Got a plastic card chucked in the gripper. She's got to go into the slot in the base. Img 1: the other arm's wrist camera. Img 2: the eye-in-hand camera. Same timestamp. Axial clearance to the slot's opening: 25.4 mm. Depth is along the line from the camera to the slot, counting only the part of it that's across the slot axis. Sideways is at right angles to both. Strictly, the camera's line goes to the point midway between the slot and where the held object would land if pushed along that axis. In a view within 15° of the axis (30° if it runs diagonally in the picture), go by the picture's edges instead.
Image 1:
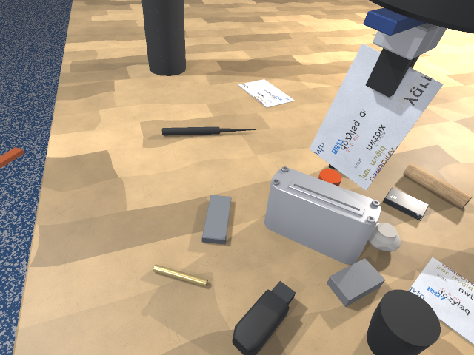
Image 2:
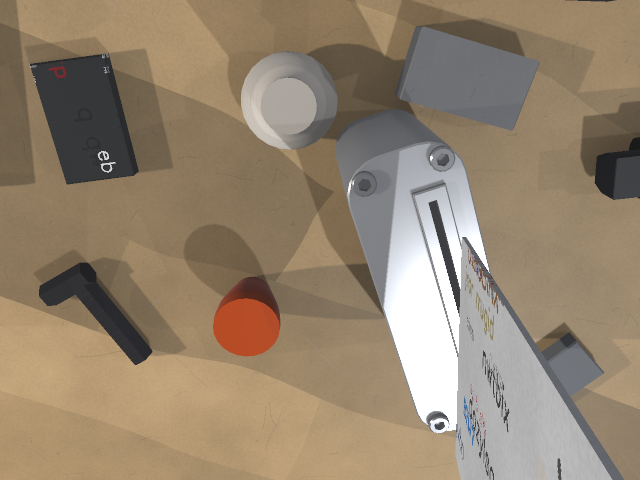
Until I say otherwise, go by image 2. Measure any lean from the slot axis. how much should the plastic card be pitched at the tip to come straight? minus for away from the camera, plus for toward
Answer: +11°

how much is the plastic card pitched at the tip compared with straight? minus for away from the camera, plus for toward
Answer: -11°

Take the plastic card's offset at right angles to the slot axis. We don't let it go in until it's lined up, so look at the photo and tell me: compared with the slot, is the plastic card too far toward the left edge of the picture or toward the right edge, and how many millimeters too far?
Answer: Toward the left edge, 6 mm

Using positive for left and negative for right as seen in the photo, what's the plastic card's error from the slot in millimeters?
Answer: +6 mm

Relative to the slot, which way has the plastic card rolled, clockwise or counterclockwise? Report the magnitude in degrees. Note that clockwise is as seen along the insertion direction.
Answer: 16 degrees clockwise

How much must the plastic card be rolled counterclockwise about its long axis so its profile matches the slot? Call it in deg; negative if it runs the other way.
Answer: 16

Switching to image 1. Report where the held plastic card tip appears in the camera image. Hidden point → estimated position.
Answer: (336, 168)

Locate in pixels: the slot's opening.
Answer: (325, 196)

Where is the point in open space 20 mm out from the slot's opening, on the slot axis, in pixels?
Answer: (331, 178)

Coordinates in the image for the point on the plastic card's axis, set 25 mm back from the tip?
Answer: (351, 143)

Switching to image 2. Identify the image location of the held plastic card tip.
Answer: (460, 350)

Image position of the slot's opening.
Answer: (457, 292)

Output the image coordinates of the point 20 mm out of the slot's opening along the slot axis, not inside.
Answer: (479, 331)

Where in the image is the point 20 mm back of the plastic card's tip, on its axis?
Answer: (474, 395)

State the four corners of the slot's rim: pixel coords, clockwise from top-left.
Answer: (428, 203), (437, 200), (482, 371), (474, 374)

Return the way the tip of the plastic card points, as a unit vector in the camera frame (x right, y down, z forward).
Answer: [0.10, -0.23, 0.97]

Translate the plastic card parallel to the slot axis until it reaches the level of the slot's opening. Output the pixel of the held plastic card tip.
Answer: (435, 298)

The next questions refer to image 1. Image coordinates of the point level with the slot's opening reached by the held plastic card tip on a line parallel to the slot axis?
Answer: (328, 192)
